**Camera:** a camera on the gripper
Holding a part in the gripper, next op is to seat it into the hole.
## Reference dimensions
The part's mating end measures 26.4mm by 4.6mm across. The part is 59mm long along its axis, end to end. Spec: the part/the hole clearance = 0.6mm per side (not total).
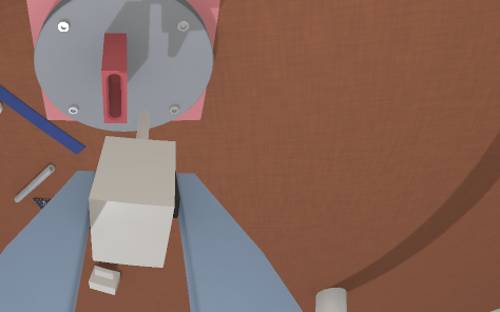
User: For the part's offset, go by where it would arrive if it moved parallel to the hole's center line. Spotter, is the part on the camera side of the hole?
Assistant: No

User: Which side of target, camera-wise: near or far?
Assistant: Far.

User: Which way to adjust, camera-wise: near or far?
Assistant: Near.

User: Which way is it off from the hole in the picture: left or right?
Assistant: Right

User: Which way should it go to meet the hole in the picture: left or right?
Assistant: Left

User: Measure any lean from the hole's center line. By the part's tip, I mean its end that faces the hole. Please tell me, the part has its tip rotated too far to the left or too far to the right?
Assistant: Too far to the right.

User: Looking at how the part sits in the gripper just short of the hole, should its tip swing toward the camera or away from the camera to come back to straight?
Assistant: Its tip should swing 10° toward the camera.

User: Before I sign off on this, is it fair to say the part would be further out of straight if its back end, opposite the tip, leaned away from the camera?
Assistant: No

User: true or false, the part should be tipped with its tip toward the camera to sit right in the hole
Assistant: true
